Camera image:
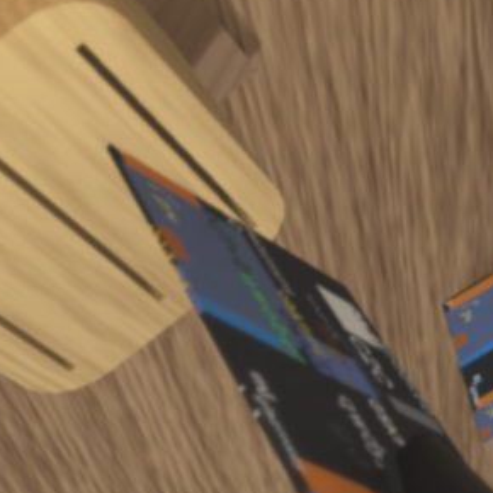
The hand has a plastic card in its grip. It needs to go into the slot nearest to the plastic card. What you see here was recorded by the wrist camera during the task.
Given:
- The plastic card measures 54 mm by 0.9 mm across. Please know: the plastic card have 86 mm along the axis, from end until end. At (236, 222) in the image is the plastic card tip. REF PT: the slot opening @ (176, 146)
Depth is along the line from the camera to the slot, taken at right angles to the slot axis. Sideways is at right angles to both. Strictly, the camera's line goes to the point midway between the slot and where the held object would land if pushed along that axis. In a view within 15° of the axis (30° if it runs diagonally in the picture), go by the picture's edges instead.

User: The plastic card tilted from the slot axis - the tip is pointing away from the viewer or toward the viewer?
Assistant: Away
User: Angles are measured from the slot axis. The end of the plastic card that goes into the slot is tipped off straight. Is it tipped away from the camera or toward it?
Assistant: away
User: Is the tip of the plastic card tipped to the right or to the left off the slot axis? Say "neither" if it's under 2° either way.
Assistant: neither
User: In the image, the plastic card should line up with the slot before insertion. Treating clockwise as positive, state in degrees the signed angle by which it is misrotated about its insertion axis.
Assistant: -12°
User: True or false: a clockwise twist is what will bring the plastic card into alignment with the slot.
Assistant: True
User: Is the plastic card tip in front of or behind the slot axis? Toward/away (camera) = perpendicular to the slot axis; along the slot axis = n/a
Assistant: Behind
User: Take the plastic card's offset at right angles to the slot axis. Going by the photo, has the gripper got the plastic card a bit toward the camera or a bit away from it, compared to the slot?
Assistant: A bit away from the camera, 6.4 mm.
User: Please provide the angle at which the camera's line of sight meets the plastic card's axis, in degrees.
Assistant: 45
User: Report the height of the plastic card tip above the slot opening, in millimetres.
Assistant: 13.1
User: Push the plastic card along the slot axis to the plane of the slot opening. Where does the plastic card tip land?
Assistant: (198, 166)
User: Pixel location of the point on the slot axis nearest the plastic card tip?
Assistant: (213, 203)
